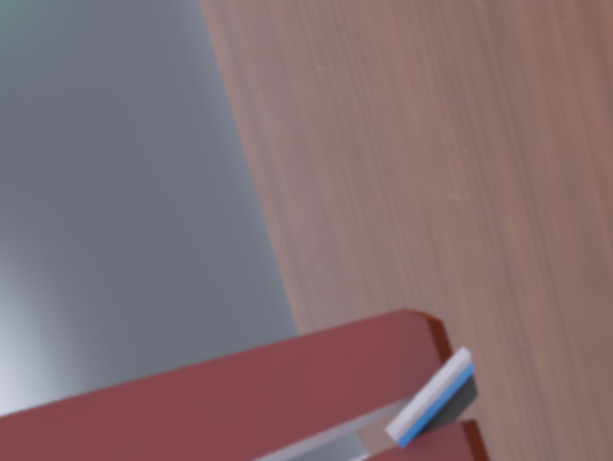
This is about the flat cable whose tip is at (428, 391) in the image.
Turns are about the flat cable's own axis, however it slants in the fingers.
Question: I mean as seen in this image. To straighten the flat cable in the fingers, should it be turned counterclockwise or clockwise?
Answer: Clockwise

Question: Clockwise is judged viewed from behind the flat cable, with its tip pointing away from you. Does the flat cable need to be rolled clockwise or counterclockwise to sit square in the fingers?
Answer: Counterclockwise
